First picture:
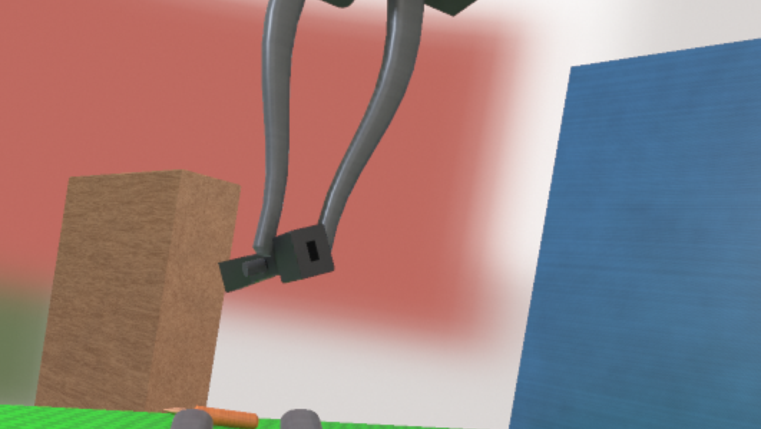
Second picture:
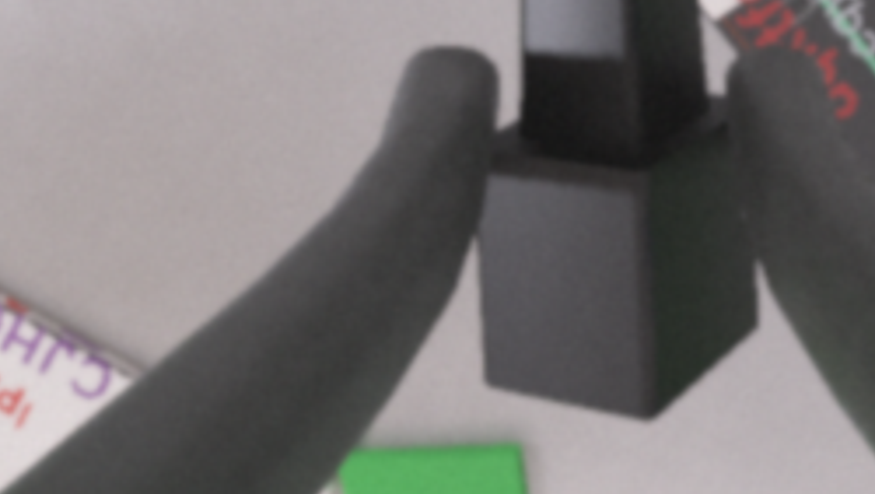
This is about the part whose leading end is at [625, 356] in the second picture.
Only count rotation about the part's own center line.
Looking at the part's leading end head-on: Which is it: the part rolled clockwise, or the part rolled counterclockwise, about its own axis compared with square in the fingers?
Counterclockwise
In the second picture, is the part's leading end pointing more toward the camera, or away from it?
Away
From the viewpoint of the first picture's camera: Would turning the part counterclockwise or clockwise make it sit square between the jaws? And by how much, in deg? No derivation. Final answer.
Clockwise, 29.2°
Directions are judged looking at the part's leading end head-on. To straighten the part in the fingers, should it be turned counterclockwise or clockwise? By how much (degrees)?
Clockwise, 29.2°
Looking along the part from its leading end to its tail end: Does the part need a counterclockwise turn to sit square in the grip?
No
